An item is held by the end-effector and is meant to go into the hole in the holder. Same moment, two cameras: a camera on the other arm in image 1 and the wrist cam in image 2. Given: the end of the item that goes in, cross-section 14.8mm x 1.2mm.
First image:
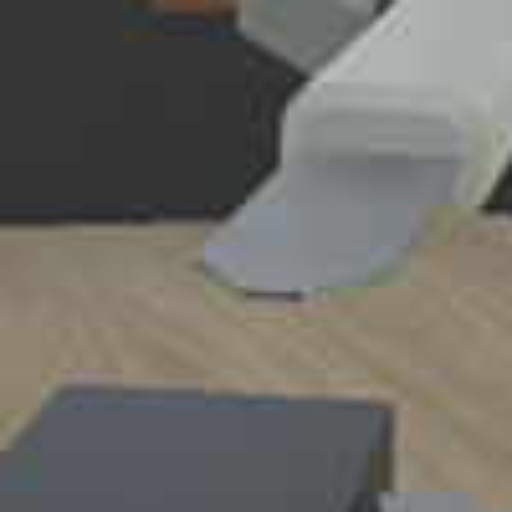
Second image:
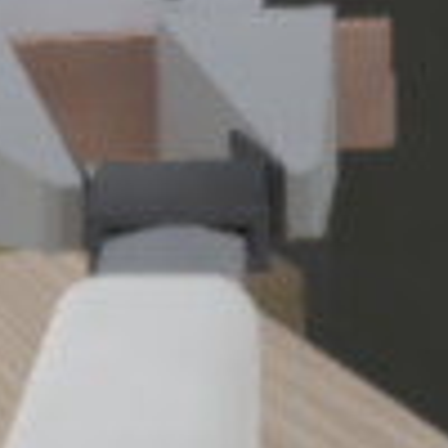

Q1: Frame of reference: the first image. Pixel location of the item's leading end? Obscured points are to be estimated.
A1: (271,295)

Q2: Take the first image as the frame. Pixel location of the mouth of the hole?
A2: (227,451)

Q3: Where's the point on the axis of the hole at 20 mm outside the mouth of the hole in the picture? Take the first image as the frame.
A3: (279,365)

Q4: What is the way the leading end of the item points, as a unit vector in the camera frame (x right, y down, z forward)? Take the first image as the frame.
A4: [-0.23, 0.00, -0.97]

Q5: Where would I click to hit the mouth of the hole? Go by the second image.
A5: (178,242)

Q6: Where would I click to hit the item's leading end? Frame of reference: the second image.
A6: (178,229)

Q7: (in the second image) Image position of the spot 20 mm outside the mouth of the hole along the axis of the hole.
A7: (176,281)

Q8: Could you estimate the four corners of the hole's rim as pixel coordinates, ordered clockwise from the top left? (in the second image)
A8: (108,232), (247,229), (247,252), (109,255)

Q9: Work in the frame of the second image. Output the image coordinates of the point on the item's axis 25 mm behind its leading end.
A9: (167,282)

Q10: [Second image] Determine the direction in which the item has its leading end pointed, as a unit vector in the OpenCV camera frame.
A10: [0.04, -0.02, 1.00]

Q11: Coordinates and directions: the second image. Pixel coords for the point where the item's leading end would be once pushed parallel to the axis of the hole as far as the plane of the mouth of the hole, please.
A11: (179,196)

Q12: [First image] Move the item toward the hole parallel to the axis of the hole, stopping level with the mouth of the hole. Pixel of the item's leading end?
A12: (223,367)

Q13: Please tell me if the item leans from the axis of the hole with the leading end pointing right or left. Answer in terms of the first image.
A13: Left

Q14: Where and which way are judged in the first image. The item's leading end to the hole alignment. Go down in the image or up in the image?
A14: Down

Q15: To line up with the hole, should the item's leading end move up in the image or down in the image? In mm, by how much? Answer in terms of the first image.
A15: Down, 5.4 mm

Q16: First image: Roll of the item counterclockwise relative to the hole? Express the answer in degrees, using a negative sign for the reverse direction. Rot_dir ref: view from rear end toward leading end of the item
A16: 0.0
